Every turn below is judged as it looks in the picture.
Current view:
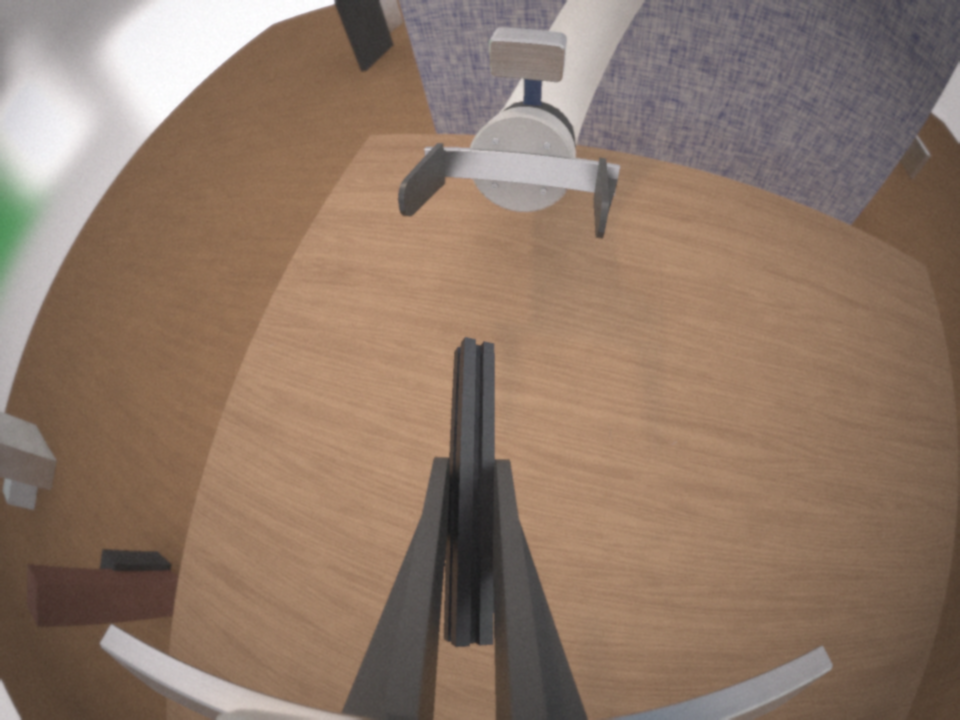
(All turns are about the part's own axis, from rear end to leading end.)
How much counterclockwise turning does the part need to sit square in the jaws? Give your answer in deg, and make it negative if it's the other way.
21
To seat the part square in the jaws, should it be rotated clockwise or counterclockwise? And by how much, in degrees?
21° counterclockwise
